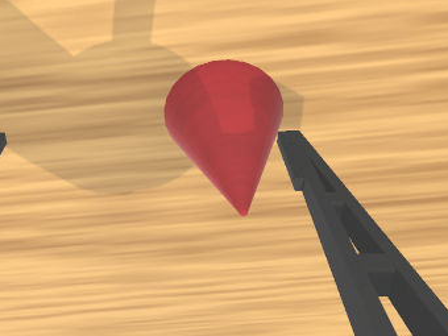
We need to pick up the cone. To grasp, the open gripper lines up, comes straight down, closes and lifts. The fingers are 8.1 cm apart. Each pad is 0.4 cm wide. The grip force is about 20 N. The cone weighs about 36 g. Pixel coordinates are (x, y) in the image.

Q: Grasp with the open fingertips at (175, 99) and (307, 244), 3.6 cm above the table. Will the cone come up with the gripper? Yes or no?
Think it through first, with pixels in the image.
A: Way in: clear.
The fingers overlap it by 2.1 cm from their tips.
Width at the pads: 1.9 cm
Once gripped, the pads press on it about 25° from head-on.
Weight: about 36 g
Center of mass: (227, 133), 0.1 cm horizontally from the middle of where it's gripped
The pads can hold that.
Answer: Yes
